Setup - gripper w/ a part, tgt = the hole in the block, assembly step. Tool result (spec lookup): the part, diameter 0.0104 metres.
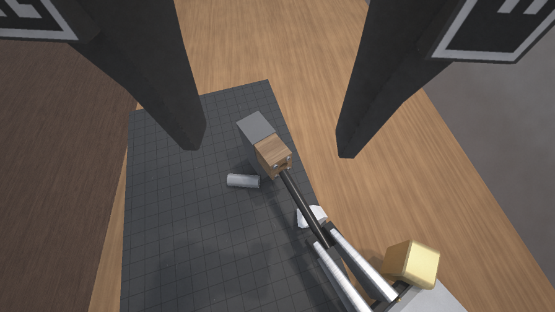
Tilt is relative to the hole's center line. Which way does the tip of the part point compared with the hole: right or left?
Right
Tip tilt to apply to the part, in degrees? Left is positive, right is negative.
+7°
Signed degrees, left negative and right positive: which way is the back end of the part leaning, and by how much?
-7°
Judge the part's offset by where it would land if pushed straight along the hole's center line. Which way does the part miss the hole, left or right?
left
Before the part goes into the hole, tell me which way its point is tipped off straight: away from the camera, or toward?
Toward
